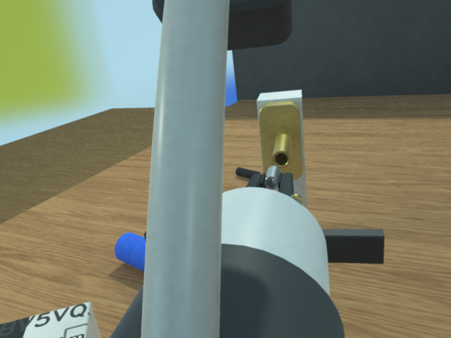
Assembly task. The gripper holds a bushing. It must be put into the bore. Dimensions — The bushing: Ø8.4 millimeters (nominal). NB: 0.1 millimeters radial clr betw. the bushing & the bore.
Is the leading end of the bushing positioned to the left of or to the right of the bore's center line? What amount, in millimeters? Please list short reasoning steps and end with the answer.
Tip at (274, 172), bore at (281, 159)
Gap along the axis ≈ 23.7 mm
Pushed straight in, it lands at (276, 159)
Its miss has a component of 5.1 px left
Scale that way ≈ 1.52 px/mm
Offset = 5.1 / 1.52 = 3.4 mm
Answer: 3.4 mm left
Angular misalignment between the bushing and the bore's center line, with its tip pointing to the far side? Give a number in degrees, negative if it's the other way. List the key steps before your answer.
If it were straight, the bushing would be seen about 22° from end-on
It's seen about 22° from end-on
Its back end leans 22 - 22 = 0°
Answer: 0
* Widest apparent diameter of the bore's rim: 13 px
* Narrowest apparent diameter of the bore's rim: 12 px
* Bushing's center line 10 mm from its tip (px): (272, 178)
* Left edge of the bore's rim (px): (274, 158)
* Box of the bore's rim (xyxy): [274, 153, 287, 165]
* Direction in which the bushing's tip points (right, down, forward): [0.21, -0.36, 0.91]
